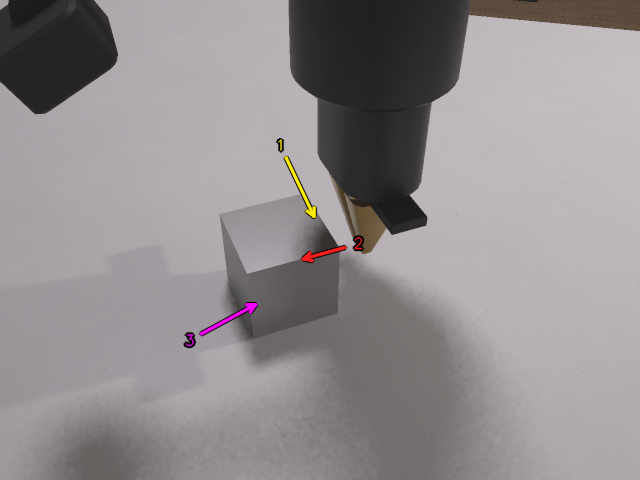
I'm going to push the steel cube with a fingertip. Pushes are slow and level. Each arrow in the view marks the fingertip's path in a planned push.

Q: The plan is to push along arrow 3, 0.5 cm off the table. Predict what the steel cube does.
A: It slides along with almost no turn.
